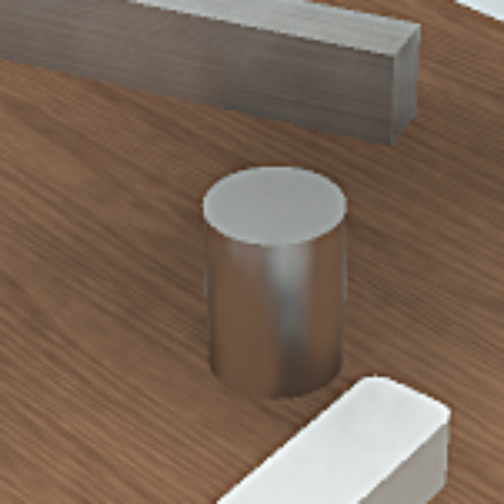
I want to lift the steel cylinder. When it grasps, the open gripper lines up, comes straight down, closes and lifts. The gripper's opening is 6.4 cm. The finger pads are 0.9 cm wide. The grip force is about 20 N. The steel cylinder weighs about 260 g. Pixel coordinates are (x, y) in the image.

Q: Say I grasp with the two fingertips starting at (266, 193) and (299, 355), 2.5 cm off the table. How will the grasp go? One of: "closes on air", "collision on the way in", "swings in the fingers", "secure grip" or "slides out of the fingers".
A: secure grip
